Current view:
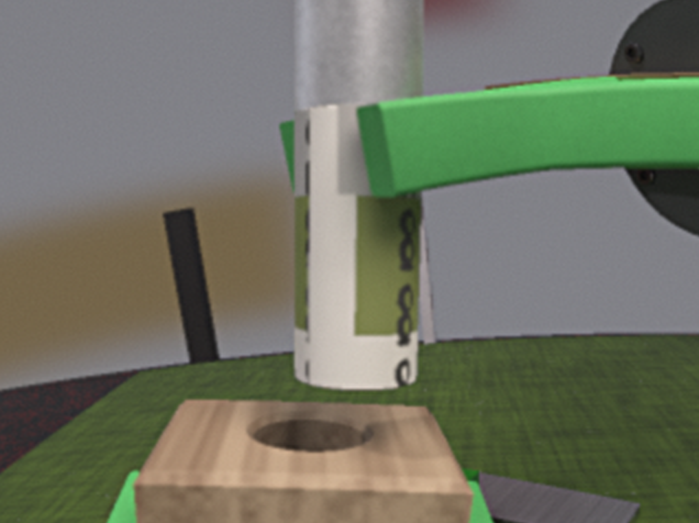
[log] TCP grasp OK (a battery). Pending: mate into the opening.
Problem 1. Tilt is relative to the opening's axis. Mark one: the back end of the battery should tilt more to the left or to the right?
right
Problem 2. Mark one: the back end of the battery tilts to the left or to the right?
left
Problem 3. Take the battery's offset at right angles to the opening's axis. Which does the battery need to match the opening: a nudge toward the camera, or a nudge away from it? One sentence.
It needs a nudge away from the camera.
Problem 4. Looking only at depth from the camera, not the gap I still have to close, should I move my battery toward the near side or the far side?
Toward the far side.
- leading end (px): [355, 377]
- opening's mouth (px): [309, 429]
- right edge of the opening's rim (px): [366, 432]
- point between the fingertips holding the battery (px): [330, 154]
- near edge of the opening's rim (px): [307, 449]
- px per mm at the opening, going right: 6.0
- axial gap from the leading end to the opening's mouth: 11 mm
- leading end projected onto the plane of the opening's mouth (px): [351, 446]
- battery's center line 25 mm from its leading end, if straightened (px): [363, 212]
